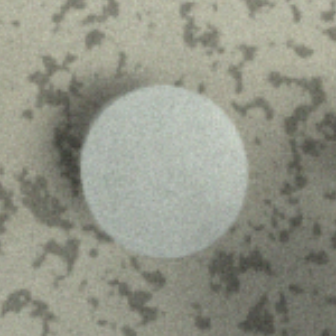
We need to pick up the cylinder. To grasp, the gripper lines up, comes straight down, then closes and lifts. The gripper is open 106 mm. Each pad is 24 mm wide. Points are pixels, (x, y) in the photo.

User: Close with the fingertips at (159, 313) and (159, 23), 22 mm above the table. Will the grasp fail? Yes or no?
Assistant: No
